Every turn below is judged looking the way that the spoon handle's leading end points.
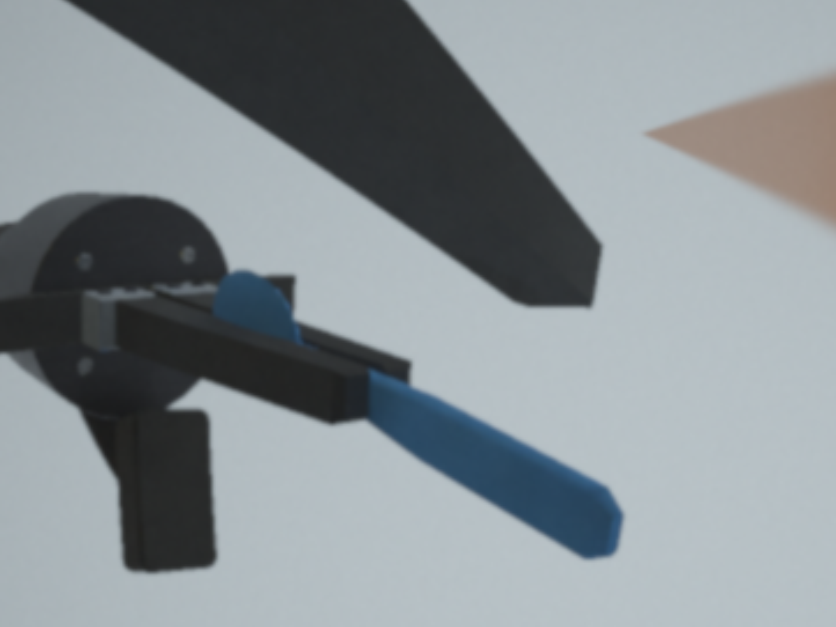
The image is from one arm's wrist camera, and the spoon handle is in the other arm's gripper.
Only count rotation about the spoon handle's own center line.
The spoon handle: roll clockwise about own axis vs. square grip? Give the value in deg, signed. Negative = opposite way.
+5
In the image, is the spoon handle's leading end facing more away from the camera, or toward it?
toward
